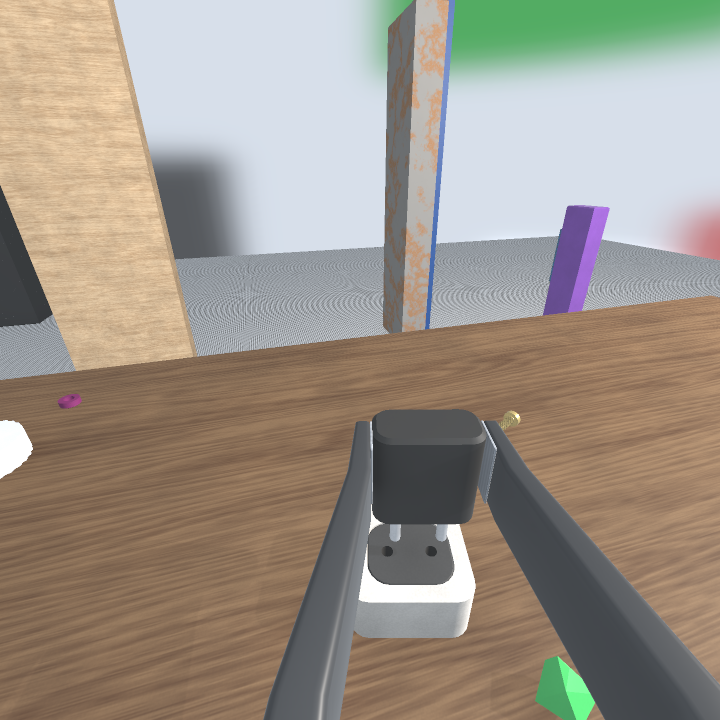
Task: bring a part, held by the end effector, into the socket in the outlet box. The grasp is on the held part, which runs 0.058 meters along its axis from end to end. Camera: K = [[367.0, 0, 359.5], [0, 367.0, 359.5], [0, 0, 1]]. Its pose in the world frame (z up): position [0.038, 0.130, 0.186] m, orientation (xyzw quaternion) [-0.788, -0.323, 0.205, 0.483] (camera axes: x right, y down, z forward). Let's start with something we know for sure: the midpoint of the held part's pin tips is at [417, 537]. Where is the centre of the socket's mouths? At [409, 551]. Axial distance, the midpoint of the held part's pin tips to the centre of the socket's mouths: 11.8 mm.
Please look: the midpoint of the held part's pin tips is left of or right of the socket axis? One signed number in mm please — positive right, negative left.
3.2

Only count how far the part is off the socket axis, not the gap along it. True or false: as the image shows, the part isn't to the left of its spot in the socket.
True

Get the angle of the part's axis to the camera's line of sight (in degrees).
38

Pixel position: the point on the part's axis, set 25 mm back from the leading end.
[421, 493]

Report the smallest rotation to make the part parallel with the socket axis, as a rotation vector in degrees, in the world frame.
[0, 0, 0]

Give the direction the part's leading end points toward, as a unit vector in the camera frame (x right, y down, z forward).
[0.01, 0.89, 0.45]

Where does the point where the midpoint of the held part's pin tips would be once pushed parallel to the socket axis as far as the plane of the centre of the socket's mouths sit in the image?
[416, 556]

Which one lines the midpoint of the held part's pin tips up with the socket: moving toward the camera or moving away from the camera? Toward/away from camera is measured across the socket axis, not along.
Away

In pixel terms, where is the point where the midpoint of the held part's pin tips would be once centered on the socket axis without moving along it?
[410, 532]

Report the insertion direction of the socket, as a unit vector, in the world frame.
[0.00, 0.00, -1.00]

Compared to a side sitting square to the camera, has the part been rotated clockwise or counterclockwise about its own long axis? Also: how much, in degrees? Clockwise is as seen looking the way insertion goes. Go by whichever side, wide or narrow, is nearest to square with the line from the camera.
12° counterclockwise
